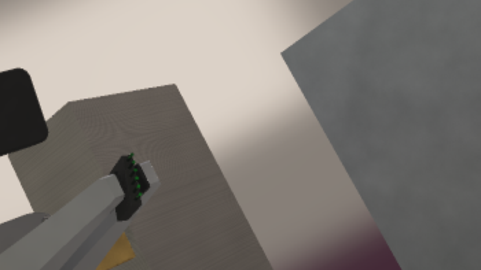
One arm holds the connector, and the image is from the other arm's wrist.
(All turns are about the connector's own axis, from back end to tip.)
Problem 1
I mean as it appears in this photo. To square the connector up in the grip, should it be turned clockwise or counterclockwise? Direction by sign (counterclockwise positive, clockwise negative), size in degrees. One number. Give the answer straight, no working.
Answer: 15
